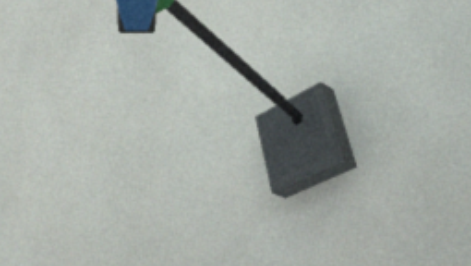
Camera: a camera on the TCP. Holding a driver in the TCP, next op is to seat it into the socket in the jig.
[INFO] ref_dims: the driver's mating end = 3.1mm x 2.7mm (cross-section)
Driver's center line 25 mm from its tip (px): (252, 76)
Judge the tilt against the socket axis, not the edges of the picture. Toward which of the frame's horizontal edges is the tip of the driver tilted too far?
Toward the bottom edge
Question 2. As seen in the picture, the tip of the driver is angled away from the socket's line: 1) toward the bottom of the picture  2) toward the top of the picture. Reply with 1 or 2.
1
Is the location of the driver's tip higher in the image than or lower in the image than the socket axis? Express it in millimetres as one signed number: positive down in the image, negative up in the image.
-0.6
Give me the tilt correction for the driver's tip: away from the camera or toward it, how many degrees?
Toward the camera, 4°
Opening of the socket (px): (297, 118)
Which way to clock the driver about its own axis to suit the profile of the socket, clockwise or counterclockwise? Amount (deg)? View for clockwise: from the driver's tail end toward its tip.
Hard to tell from this view: probably between 20 degrees clockwise and 27 degrees counterclockwise. A closer look or another angle would help.
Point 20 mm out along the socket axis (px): (251, 95)
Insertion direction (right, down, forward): [0.72, 0.37, 0.59]
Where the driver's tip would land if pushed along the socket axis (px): (300, 117)
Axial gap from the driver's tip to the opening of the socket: 1.1 mm
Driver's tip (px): (297, 116)
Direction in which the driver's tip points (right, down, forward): [0.60, 0.48, 0.64]
